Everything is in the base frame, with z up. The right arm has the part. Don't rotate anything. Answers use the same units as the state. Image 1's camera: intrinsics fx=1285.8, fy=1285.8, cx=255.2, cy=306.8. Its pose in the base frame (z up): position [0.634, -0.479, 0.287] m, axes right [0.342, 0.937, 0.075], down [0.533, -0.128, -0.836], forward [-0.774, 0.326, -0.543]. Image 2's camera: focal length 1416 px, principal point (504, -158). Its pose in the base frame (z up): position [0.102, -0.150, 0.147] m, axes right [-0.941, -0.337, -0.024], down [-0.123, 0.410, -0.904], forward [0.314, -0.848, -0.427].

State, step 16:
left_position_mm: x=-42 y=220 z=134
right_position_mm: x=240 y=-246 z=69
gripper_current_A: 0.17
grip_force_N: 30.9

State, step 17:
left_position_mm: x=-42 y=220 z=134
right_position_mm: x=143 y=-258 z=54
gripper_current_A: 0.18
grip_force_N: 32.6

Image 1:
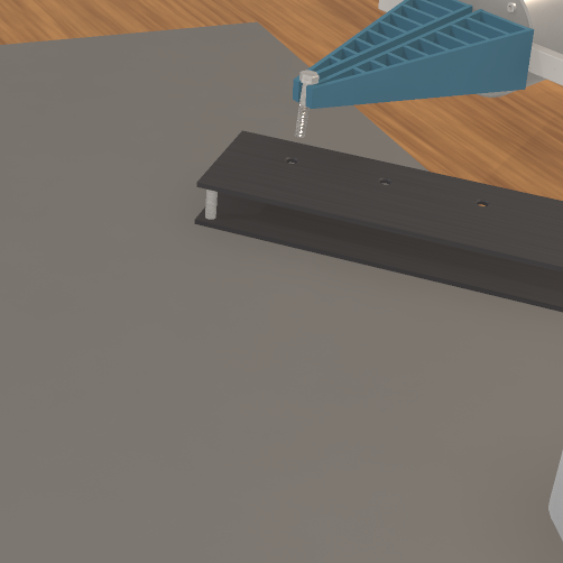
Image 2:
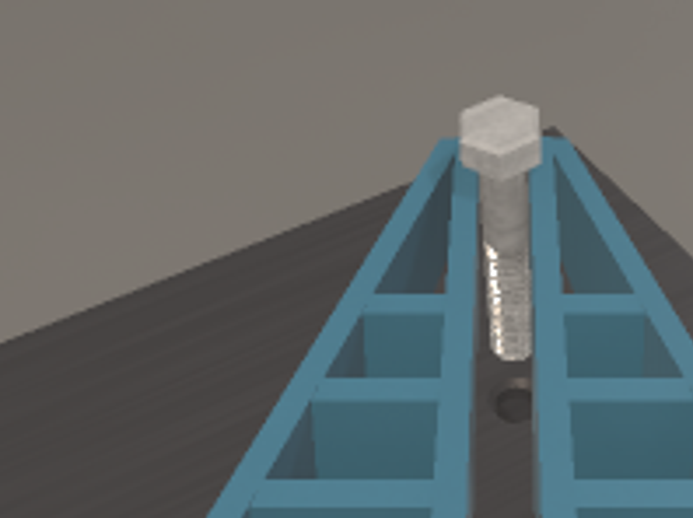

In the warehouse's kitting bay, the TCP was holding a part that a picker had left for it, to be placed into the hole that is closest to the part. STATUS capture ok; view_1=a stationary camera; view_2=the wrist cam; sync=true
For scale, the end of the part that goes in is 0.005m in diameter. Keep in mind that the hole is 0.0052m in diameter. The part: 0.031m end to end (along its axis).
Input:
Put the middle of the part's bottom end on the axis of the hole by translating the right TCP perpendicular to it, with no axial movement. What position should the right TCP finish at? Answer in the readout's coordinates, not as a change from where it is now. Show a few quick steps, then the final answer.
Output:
Now at x=143 y=-258 z=54
Move by x=1 y=-3 z=0
x: 143 + 1 = 144
y: -258 - 3 = -261
z: 54 + 0 = 54
=> x=144 y=-261 z=54
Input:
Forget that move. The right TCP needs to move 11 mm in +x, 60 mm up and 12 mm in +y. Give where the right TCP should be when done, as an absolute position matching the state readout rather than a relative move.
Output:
x=154 y=-246 z=114
